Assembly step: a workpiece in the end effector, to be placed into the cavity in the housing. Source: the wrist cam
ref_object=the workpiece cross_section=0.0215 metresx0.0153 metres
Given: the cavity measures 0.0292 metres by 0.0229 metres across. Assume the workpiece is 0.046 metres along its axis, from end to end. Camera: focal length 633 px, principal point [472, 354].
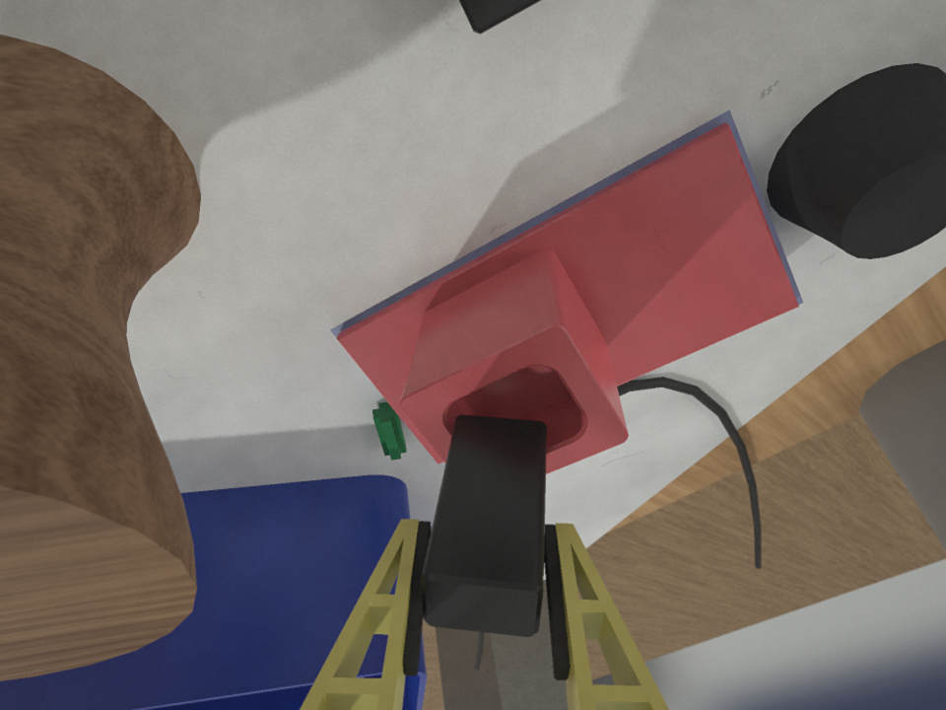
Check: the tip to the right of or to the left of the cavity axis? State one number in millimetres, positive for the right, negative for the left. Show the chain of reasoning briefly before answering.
Tip at [500, 440], cavity at [514, 421]
Gap along the axis ≈ 1.0 mm
Pushed straight in, it lands at [500, 437]
Its miss has a component of 14.4 px to the left
Scale that way ≈ 4.22 px/mm
Offset = 14.4 / 4.22 = 3.4 mm
So: -3.4

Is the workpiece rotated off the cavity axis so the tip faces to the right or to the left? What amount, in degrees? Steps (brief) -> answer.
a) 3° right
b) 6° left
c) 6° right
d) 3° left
Tip at [500, 440]
30 mm back along its center line: [488, 540]
If it were straight, that would be at [497, 537]
The difference has a component of 9.0 px to the left
At about 5.04 px/mm, that's 9.0 / 5.04 = 1.8 mm
Its tail end leans asin(1.8 / 30) = 3° that way, so its tip points to the right
So: a

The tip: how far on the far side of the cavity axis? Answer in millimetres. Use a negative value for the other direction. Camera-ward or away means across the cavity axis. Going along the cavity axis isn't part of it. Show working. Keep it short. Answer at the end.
Tip at [500, 440], cavity at [514, 421]
Gap along the axis ≈ 1.0 mm
Pushed straight in, it lands at [500, 437]
Its miss has a component of 16.7 px further from the camera
Scale that way ≈ 3.33 px/mm
Offset = 16.7 / 3.33 = 5.0 mm
So: 5.0

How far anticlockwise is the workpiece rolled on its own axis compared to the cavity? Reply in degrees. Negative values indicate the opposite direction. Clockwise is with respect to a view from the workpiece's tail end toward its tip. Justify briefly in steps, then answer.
Across its tip, its midline runs from [459, 436] to [541, 443]
Matched to the cavity, that would run from [465, 453] to [536, 426]
So it's rolled about 32° clockwise
So: -32

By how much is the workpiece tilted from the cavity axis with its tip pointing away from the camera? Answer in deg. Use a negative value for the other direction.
-2

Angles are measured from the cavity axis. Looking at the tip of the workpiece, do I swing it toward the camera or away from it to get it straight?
Away

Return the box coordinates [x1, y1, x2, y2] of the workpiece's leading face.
[459, 414, 543, 464]

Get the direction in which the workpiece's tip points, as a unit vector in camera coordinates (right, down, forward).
[0.11, -0.55, 0.83]
